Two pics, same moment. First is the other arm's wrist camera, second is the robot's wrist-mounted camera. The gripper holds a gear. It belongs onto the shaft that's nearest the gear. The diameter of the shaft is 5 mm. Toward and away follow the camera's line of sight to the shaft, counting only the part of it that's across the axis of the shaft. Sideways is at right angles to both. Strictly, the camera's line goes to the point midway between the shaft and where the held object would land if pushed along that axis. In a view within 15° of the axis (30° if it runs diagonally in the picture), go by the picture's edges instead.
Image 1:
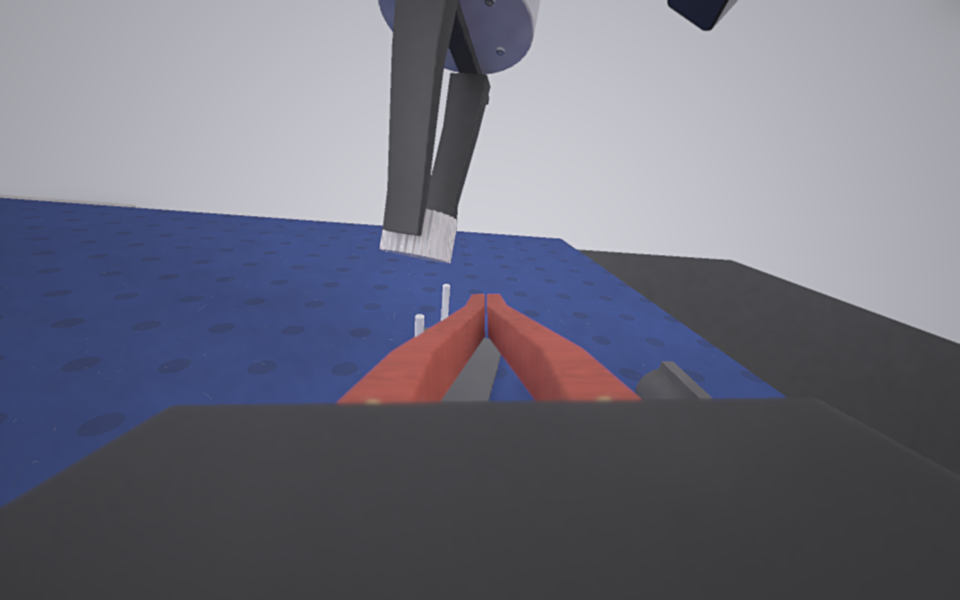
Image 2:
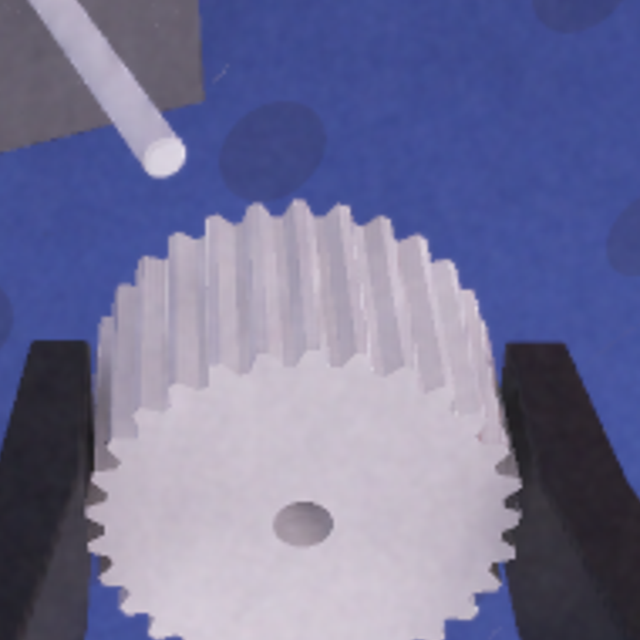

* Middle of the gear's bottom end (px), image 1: [415, 256]
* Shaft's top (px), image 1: [419, 315]
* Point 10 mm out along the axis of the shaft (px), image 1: [420, 299]
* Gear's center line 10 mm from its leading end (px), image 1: [418, 238]
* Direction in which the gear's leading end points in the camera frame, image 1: [-0.18, 0.98, 0.04]
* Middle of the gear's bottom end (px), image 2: [290, 366]
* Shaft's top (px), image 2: [166, 159]
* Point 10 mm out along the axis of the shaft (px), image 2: [198, 205]
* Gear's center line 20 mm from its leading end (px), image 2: [301, 502]
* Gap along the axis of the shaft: 35.3 mm
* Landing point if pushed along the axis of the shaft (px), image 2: [165, 186]
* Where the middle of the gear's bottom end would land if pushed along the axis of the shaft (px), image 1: [414, 314]
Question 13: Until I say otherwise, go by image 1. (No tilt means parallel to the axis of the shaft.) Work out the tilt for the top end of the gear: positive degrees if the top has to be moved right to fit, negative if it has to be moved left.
-8°
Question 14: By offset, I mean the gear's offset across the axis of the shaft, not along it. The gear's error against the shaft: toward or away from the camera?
Away
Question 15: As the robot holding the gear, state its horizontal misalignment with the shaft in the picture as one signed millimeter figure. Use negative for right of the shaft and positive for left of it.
+3.2 mm
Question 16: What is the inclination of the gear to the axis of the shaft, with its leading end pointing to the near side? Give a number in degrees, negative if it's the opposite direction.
19
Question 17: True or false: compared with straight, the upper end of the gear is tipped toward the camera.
False
